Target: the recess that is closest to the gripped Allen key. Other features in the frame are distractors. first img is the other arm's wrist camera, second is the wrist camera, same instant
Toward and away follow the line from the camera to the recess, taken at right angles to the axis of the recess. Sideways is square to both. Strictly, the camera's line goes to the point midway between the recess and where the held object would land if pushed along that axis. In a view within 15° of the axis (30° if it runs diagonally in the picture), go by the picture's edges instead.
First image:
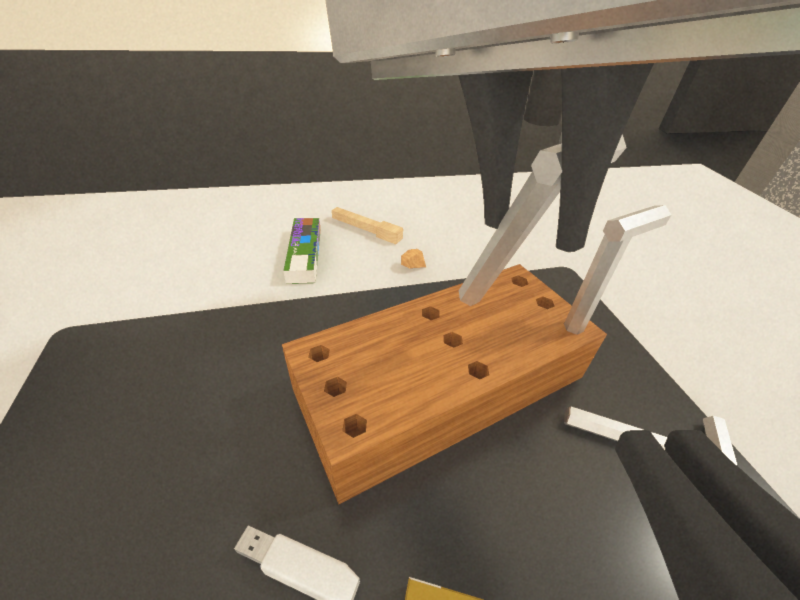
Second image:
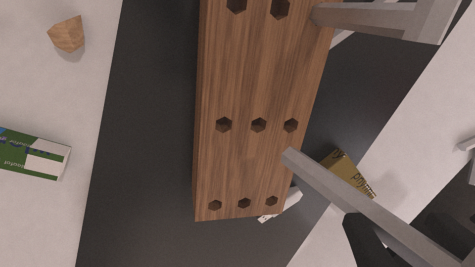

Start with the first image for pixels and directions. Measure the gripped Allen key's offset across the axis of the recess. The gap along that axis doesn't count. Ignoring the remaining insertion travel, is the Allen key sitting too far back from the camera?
No.
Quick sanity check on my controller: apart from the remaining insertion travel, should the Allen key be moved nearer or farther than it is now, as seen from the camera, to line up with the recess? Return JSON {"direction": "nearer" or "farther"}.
{"direction": "farther"}
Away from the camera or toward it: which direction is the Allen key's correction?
Away from the camera.
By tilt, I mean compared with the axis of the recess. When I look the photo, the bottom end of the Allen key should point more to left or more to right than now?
right
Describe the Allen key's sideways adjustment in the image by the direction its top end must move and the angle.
Left, 13°
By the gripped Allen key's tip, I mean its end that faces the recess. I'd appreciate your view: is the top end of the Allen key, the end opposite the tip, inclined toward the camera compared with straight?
Yes
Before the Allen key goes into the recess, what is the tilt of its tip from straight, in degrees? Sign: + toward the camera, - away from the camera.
-13°
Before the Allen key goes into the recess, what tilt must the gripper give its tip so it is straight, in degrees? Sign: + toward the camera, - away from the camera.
+13°
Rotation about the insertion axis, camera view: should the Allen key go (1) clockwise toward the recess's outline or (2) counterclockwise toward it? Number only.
1
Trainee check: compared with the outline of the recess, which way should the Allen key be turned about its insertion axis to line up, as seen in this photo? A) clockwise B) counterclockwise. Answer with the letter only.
A
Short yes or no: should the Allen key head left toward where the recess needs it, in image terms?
Yes
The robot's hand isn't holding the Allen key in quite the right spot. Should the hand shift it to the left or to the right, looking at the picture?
It should shift it to the left.
